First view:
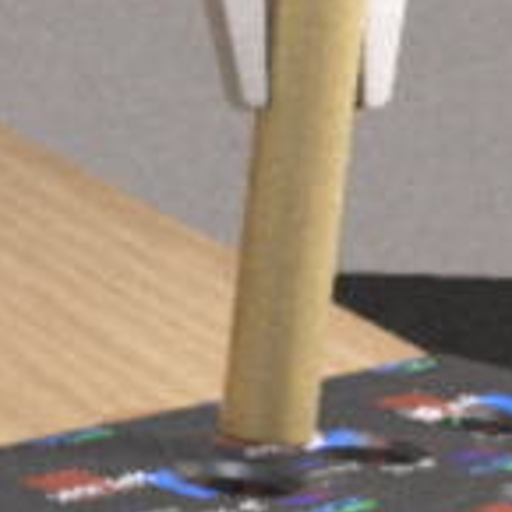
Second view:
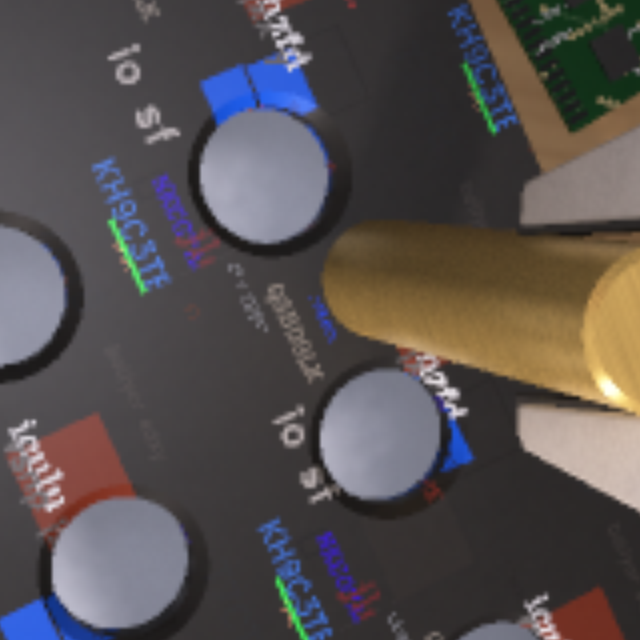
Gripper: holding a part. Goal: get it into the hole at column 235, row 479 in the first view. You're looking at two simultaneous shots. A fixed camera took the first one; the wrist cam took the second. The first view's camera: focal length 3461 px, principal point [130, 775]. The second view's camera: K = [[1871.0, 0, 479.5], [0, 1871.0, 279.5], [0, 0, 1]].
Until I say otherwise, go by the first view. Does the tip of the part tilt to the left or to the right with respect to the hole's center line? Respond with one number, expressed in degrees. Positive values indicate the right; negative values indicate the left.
0
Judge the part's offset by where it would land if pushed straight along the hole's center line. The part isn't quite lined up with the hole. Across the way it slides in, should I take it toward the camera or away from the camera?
toward
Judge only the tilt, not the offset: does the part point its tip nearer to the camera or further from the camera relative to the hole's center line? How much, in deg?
5 degrees nearer
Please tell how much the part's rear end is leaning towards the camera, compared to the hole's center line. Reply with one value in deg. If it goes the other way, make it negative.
-5
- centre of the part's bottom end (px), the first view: [265, 440]
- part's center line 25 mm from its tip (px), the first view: [282, 291]
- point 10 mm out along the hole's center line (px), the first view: [243, 419]
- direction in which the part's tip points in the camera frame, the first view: [-0.11, 0.97, 0.23]
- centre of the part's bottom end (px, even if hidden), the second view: [377, 278]
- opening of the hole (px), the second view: [271, 174]
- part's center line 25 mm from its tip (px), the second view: [442, 290]
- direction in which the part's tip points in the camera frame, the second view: [-0.36, -0.06, 0.93]
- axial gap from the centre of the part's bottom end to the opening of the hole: 2.5 mm
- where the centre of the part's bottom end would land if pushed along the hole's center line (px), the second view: [373, 277]
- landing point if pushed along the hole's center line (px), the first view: [263, 454]
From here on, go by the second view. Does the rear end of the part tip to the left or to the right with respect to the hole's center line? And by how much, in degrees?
5 degrees right
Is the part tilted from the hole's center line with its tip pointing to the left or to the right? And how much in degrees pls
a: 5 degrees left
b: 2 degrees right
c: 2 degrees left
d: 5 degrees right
a
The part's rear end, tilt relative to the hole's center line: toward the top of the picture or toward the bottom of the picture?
down
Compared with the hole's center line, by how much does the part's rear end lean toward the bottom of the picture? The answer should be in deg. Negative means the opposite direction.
3
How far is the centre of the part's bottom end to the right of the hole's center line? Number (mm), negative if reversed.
13.9
